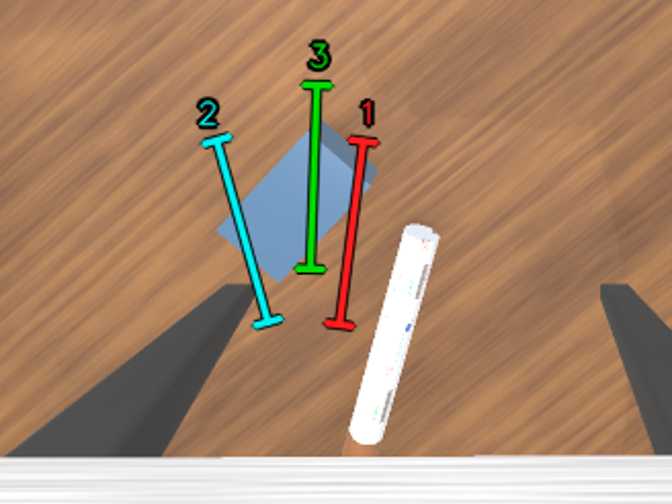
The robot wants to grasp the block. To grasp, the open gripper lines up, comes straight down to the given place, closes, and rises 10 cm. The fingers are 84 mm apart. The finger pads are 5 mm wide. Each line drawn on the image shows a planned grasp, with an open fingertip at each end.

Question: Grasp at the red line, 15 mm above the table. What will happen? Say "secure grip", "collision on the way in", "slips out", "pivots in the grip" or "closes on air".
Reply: slips out
